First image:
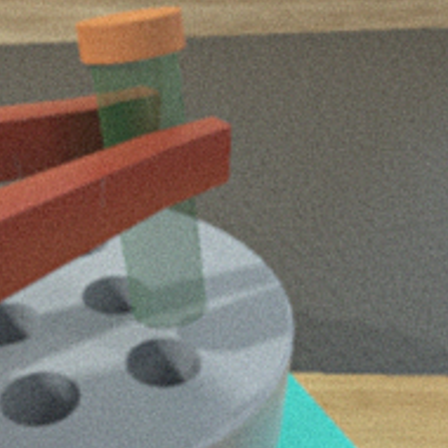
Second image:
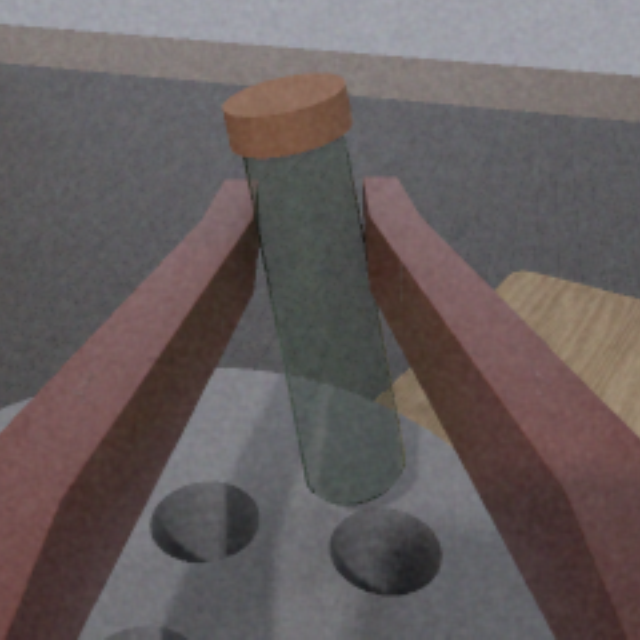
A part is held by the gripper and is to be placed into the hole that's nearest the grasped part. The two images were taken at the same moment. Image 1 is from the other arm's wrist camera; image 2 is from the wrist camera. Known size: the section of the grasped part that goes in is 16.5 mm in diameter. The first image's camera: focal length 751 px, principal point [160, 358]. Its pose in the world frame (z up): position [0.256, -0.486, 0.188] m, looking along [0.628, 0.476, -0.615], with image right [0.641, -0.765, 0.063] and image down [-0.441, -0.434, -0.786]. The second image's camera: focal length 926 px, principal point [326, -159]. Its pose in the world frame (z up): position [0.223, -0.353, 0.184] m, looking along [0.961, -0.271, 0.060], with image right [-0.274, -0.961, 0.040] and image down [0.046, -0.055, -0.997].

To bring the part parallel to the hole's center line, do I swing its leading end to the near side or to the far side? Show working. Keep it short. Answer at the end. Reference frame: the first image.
If it were straight, the part would be seen about 54° from end-on
It's seen about 64° from end-on
Its rear end leans 64 - 54 = 10° to the far side, so its leading end points to the near side
Final answer: Far side
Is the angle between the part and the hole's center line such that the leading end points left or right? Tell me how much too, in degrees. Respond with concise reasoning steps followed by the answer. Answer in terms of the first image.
Leading end at [170, 313]
50 mm back along its center line: [137, 82]
If it were straight, that would be at [171, 92]
The difference has a component of 34.4 px left
At about 5.34 px/mm, that's 34.4 / 5.34 = 6.4 mm
Its rear end leans asin(6.4 / 50) = 7° that way, so its leading end points right
Final answer: 7 degrees right
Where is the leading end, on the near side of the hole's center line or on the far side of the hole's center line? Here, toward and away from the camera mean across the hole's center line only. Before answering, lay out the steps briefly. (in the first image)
The first image: leading end at [170, 313], hole at [163, 361]
The second image: leading end at [356, 470], hole at [385, 549]
Let g be the gap along the axis, d the offset away from the first image's camera, and s the offset to the right in the first image
s ≈ 1.6 mm
In the first image it looks 10.9 mm out along the axis: 0.77 g + 0.64 d = 10.9
In the second image it looks -5.0 mm across the axis (right is positive): -0.87 d + 0.49 s = -5.0
Solving: g = 8.6 mm, d = 6.6 mm
Final answer: Far side
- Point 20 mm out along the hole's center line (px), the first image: [163, 288]
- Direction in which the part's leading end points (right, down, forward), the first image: [0.13, 0.86, 0.49]
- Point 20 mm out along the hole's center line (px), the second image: [389, 420]
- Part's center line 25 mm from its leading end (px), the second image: [327, 318]
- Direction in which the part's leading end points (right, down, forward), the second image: [0.19, 0.98, 0.02]
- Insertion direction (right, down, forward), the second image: [-0.03, 1.00, 0.01]
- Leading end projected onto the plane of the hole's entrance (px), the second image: [354, 523]
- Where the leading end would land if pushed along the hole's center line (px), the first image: [170, 343]
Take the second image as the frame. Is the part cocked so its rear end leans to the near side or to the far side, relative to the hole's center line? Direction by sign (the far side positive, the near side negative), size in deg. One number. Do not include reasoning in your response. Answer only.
-1
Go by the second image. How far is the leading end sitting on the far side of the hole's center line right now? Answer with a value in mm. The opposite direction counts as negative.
+4.8
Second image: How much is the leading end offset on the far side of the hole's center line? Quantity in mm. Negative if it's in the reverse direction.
+4.8
